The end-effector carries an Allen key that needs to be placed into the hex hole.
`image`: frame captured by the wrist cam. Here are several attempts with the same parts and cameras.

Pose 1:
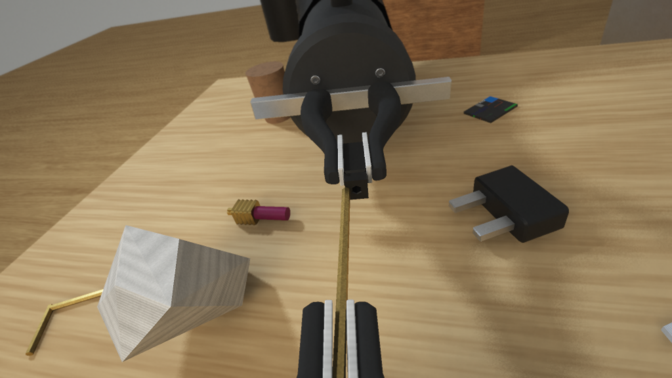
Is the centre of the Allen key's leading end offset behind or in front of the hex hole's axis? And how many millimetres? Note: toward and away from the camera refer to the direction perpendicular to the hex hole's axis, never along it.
in front, 0.5 mm

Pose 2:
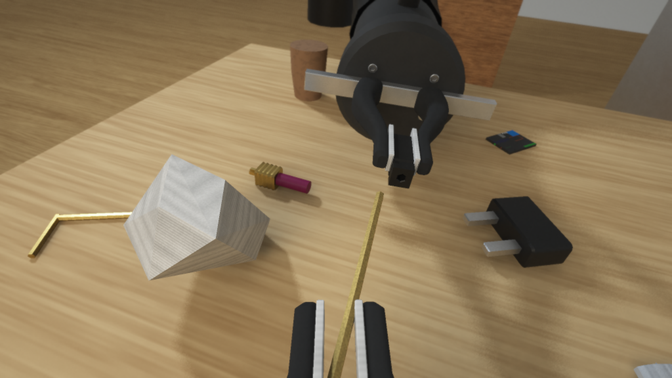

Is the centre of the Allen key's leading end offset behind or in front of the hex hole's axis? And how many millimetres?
in front, 1.4 mm

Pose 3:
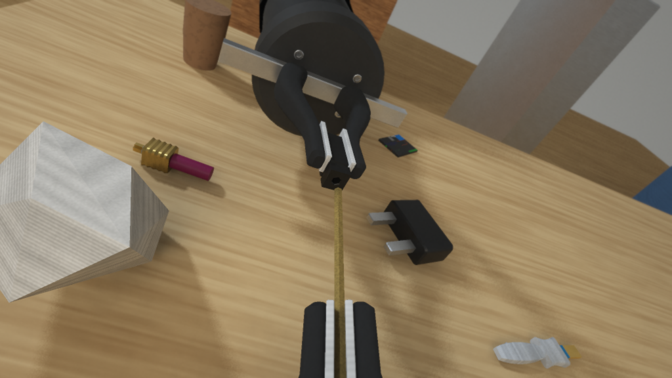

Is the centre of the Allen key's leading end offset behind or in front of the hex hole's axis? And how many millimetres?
behind, 0.1 mm

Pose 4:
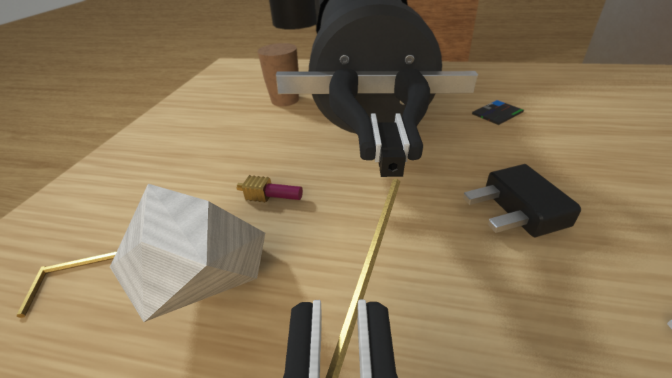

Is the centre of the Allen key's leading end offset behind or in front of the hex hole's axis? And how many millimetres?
in front, 0.1 mm

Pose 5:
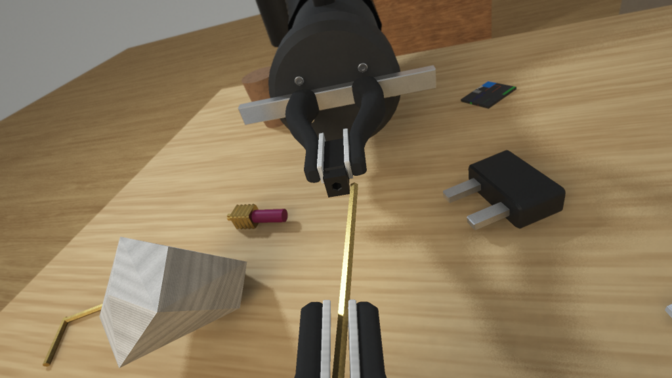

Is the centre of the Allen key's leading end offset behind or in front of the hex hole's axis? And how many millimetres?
in front, 1.4 mm

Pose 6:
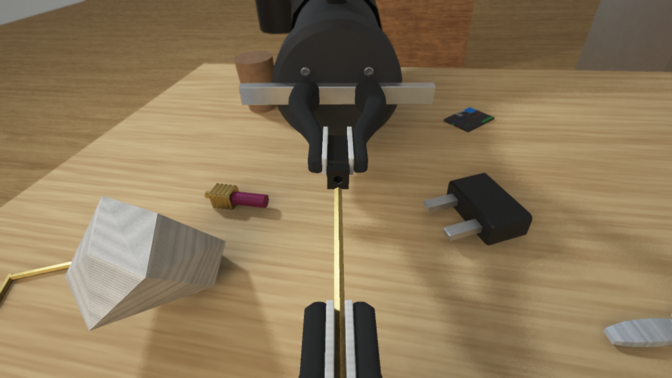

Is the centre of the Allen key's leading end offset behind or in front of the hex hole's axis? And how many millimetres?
0.0 mm

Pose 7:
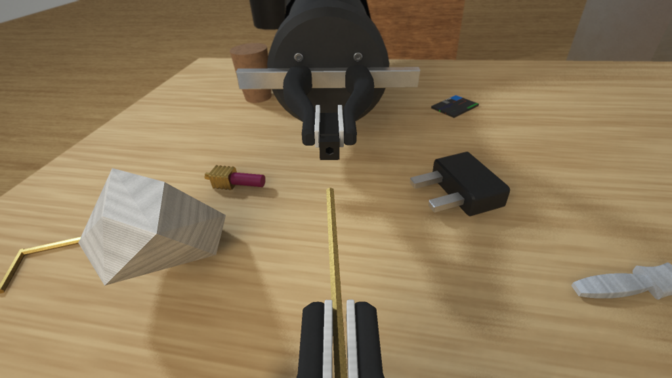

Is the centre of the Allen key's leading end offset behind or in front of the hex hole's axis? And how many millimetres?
behind, 1.7 mm

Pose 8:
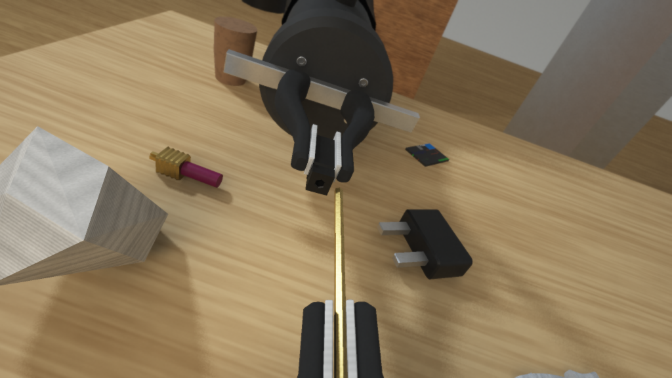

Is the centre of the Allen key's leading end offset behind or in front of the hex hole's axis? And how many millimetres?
behind, 2.6 mm
